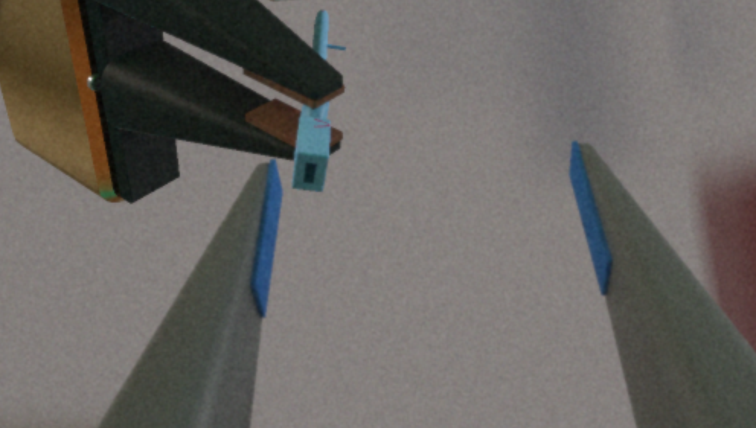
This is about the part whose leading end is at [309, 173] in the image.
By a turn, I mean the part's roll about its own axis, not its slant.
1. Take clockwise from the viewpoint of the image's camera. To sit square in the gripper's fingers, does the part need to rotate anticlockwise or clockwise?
Anticlockwise
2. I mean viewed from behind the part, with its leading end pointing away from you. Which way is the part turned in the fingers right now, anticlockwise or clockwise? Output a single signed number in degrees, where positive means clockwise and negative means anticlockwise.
-7
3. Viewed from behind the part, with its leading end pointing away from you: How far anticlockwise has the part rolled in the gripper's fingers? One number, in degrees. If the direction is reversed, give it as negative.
7
